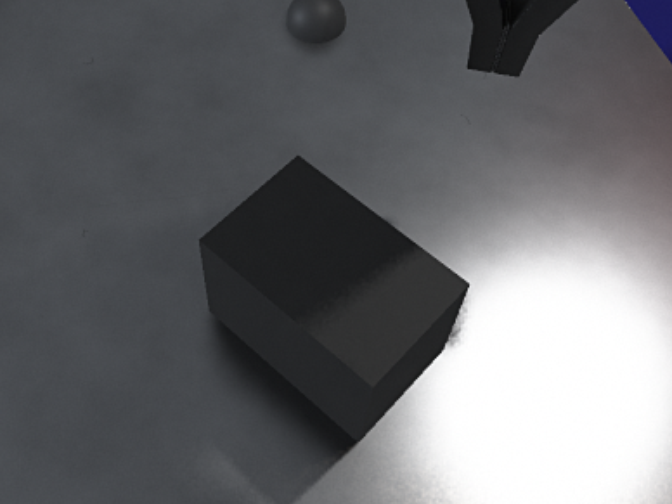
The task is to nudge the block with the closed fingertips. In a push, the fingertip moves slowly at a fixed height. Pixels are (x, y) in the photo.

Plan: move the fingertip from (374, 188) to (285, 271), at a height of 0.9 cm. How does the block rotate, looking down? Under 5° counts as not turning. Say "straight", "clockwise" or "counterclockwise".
counterclockwise
